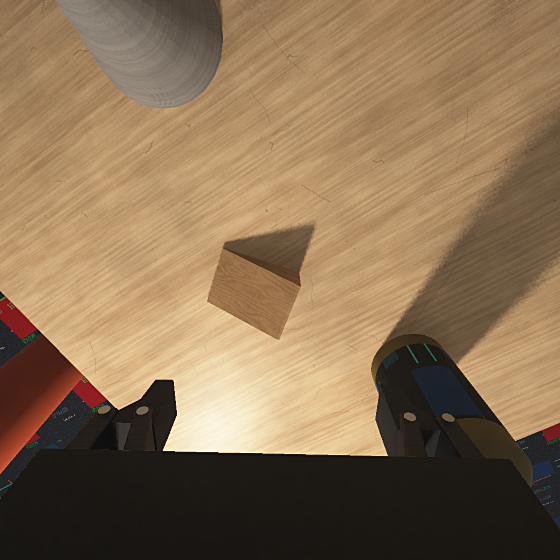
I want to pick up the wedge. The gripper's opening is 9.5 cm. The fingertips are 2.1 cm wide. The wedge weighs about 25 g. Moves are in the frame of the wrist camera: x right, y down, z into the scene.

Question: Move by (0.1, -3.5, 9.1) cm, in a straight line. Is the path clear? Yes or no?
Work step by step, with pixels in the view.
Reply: Path of the gripper's tip: (276, 400) to (278, 309)
Height above the table: 11.8 cm to 2.1 cm
Nothing is in the way.
Answer: Yes

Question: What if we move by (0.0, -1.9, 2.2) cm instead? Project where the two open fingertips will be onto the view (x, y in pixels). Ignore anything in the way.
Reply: (187, 349) and (366, 353)

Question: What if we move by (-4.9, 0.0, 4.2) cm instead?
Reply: (113, 374) and (274, 378)

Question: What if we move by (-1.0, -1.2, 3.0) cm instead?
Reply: (173, 358) and (344, 362)

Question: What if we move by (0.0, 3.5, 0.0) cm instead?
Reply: (175, 471) and (377, 476)
